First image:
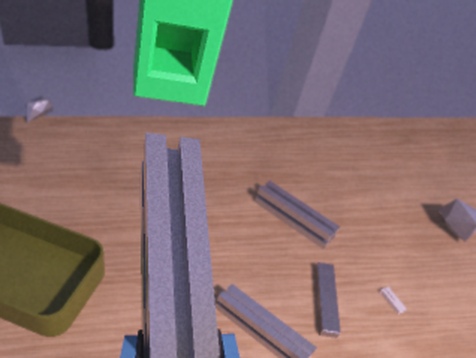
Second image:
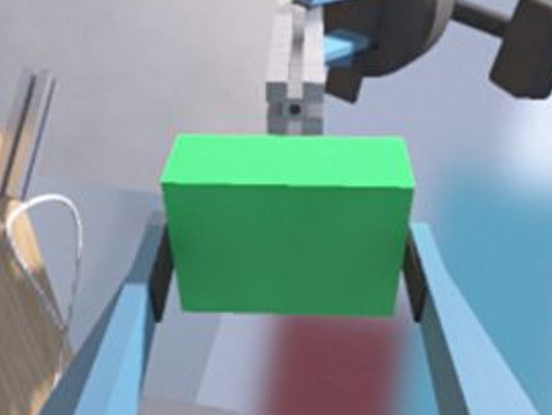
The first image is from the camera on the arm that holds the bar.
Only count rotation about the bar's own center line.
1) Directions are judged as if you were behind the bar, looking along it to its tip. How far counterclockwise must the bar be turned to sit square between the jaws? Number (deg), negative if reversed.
11
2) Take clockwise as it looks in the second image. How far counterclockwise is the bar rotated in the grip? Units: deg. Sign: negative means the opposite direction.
11
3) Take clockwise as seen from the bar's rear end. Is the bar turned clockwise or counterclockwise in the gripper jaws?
clockwise
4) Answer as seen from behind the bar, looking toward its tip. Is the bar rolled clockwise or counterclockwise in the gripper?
clockwise
